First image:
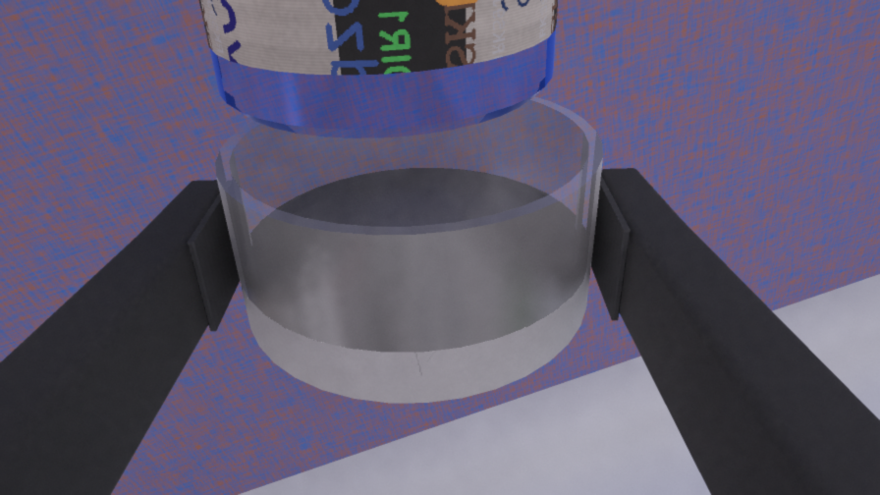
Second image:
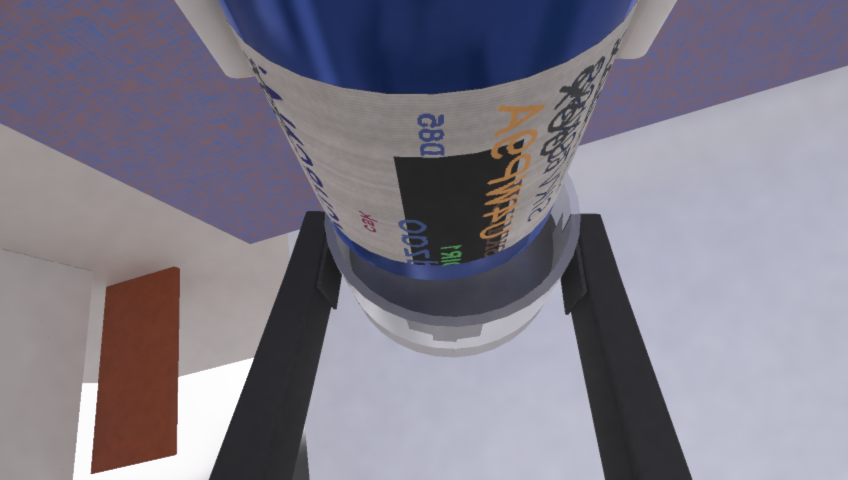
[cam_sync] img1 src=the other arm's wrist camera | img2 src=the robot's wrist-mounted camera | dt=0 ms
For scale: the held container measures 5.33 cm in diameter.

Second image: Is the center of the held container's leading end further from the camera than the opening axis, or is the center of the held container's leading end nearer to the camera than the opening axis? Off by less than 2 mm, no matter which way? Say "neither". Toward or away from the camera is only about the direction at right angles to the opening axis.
neither
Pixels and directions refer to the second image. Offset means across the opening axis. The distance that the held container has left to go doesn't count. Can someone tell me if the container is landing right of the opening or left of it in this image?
It's landing left of it.
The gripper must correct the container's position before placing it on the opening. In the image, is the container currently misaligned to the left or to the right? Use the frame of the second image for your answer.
To the left
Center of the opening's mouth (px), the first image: (410, 140)
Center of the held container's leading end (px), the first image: (388, 81)
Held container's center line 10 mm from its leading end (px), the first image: (383, 18)
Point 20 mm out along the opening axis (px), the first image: (403, 20)
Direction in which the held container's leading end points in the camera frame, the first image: [0.03, 0.85, 0.52]
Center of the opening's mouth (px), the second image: (450, 202)
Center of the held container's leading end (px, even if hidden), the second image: (437, 178)
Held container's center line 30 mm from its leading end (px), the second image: (433, 69)
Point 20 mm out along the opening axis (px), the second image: (451, 150)
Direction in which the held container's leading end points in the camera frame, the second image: [0.05, 0.47, 0.88]
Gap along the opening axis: 10.6 mm
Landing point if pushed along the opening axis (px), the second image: (438, 203)
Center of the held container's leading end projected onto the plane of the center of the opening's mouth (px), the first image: (392, 141)
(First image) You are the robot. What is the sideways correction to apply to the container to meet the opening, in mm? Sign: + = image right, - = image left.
+3.0 mm
